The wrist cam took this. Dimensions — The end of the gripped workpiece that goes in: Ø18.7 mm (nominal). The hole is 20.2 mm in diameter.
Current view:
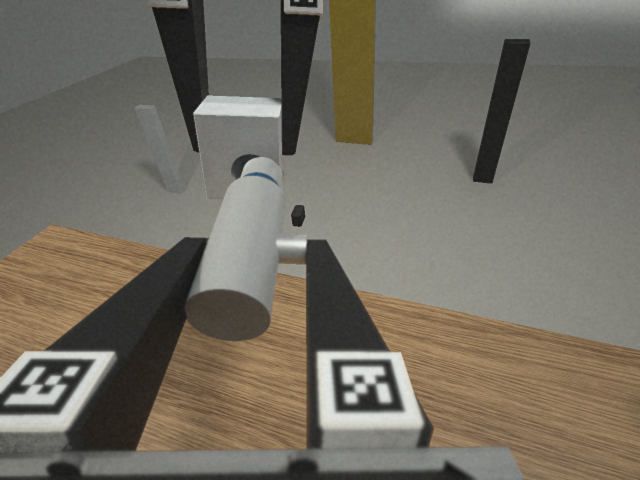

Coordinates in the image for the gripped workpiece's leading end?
(263, 171)

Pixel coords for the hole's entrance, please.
(251, 173)

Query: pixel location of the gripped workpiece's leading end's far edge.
(260, 184)

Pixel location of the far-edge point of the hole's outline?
(247, 190)

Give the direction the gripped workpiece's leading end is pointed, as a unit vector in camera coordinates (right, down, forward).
[0.01, -0.66, 0.75]

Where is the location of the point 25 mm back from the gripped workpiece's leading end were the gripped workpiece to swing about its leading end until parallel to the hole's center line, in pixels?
(258, 196)

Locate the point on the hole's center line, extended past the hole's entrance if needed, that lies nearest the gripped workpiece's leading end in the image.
(250, 178)

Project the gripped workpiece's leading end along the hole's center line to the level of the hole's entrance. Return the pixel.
(264, 165)

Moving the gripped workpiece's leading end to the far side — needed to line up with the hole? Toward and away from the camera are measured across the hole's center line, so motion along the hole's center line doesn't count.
Yes

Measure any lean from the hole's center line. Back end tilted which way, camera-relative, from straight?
Away from the camera.

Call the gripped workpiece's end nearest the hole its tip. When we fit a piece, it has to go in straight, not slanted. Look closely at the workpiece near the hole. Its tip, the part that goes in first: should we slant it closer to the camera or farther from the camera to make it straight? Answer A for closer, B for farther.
B

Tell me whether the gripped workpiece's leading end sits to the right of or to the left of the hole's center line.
Right

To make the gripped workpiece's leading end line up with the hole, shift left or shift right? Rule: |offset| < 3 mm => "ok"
Left

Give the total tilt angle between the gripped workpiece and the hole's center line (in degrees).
6°
